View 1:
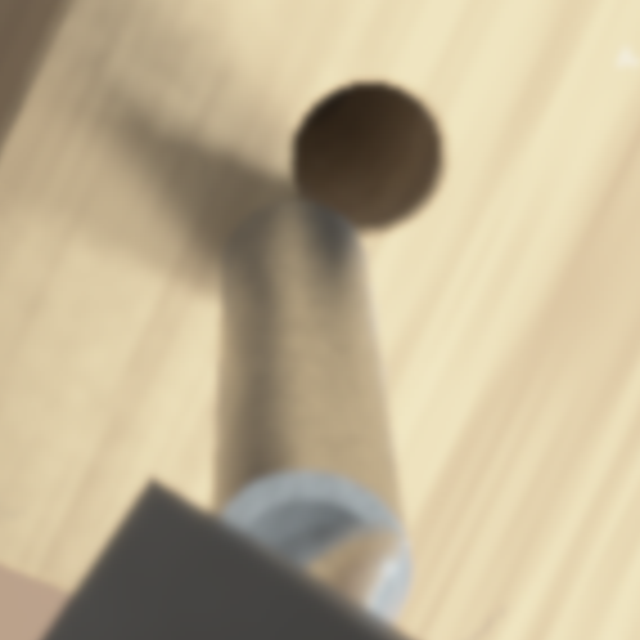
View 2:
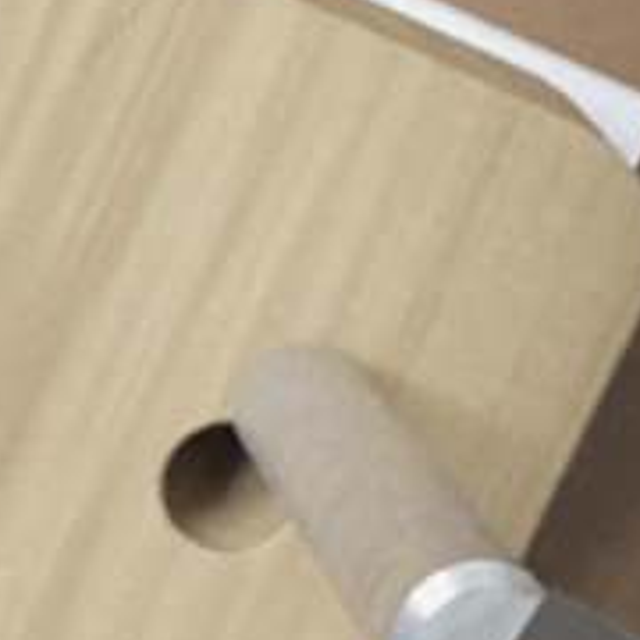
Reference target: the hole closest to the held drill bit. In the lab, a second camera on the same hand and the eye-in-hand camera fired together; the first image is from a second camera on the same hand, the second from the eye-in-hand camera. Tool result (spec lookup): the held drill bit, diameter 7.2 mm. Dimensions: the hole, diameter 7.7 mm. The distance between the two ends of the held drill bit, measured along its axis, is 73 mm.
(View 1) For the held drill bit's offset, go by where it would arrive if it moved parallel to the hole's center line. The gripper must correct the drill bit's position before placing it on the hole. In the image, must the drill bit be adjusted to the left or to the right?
To the right
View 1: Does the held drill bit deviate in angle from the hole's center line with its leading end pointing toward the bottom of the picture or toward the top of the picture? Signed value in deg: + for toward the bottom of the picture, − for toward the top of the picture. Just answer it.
0
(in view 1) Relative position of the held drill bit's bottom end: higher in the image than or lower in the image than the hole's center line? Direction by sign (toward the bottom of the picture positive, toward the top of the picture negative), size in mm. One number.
5.3
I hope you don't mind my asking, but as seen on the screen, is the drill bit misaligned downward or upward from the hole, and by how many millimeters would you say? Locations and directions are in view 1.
Downward, 5.3 mm
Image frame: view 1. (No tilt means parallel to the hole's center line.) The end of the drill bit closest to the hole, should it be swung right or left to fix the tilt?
It should be swung left.
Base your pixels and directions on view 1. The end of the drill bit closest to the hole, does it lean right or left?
It leans right.
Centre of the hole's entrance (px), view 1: (367,156)
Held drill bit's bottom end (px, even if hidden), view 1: (295,265)
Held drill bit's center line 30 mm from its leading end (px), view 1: (308,541)
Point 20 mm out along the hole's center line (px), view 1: (488,293)
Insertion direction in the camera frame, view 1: [-0.08, -0.14, 0.99]
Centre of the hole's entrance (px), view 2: (230,489)
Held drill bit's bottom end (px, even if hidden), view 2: (295,400)
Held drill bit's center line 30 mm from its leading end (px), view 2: (459,627)
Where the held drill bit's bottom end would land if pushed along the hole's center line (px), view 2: (294,396)
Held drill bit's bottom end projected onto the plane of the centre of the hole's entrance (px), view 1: (292,260)
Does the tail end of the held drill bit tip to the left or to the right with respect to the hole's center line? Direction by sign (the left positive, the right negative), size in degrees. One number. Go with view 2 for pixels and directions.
-12
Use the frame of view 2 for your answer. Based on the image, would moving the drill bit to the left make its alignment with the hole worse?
No
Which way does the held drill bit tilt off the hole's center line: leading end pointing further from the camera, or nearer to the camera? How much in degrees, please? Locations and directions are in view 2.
0°
